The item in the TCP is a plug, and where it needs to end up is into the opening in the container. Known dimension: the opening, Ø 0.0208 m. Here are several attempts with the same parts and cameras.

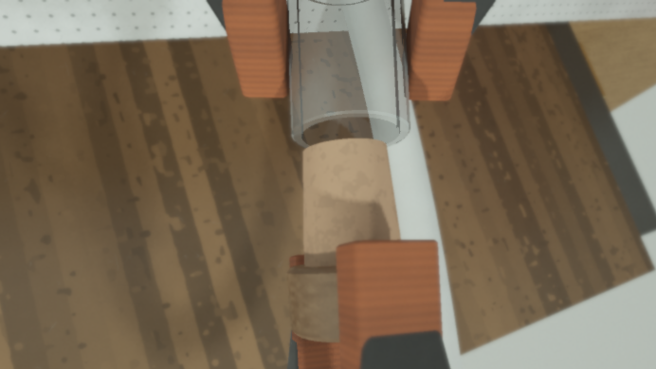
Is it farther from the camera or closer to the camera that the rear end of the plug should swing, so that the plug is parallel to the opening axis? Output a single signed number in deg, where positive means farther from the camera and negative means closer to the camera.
-4
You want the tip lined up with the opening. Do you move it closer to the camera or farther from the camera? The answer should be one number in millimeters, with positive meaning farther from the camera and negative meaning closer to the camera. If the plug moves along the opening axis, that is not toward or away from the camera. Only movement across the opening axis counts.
+1
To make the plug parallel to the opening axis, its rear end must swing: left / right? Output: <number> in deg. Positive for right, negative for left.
-2
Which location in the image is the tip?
[344, 150]
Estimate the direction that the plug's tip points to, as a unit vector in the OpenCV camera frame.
[-0.08, -1.00, -0.03]

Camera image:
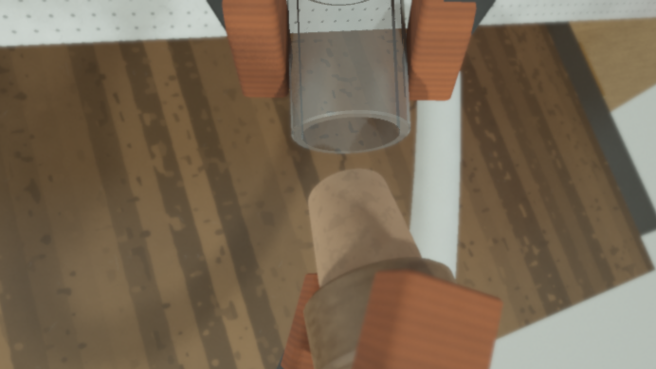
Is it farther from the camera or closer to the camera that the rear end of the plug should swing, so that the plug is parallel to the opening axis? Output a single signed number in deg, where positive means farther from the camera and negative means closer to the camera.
+26
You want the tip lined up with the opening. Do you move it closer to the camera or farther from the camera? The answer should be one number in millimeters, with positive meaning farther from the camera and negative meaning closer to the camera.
-2
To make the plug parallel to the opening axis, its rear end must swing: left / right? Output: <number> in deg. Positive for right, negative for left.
-12
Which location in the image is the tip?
[347, 196]
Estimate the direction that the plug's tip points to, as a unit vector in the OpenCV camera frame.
[-0.22, -0.85, 0.48]
